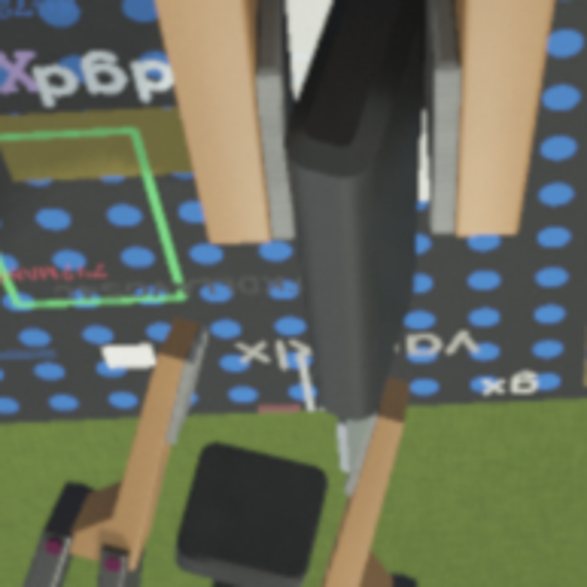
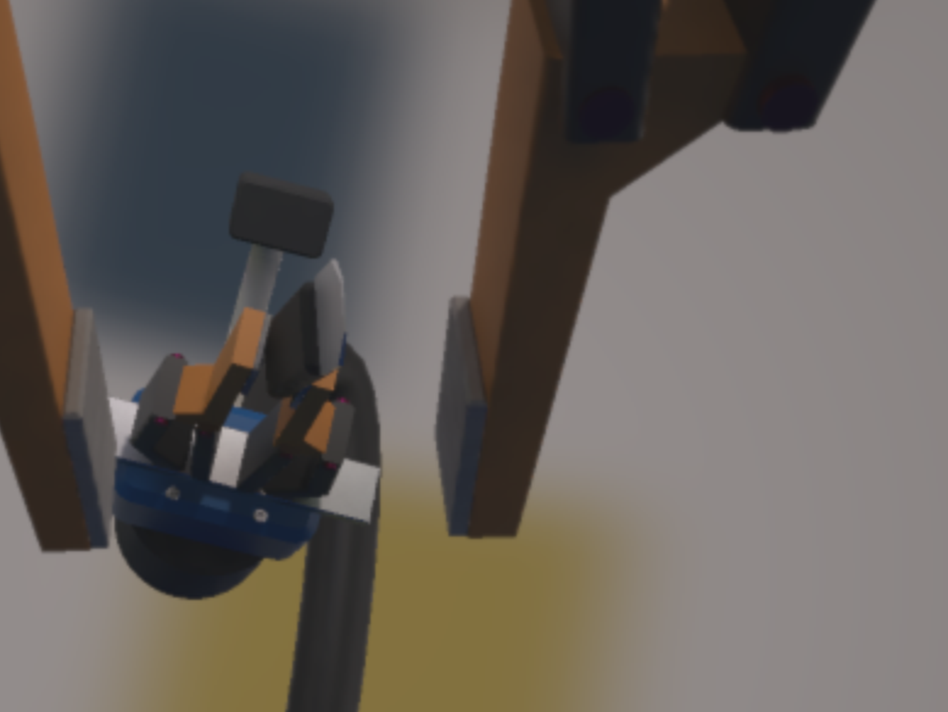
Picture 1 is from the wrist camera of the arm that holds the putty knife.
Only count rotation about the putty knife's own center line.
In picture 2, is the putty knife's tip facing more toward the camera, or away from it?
toward

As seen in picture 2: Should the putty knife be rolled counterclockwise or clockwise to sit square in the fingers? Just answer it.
clockwise
